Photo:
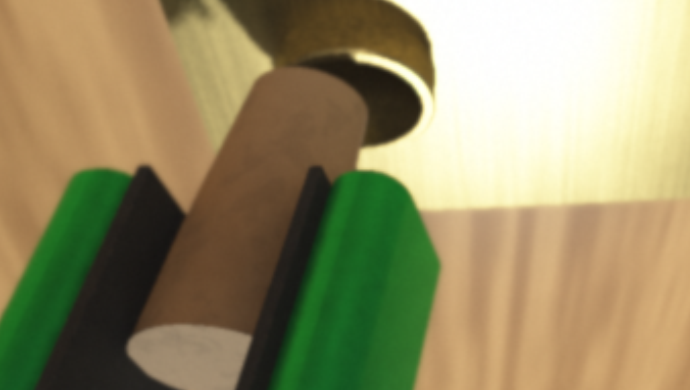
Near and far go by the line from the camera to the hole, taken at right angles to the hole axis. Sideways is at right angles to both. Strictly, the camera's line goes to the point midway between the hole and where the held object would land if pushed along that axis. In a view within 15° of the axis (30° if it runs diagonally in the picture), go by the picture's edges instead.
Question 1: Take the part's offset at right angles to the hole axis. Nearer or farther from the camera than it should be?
nearer

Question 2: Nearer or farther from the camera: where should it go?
farther

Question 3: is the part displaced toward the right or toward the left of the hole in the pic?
toward the left

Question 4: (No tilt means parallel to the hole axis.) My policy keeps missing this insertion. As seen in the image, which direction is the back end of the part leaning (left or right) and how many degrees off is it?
Left, 10 degrees

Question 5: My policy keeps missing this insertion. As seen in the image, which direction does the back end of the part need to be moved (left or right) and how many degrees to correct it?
Right, 10 degrees

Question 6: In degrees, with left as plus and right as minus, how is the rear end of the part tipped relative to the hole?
+10°
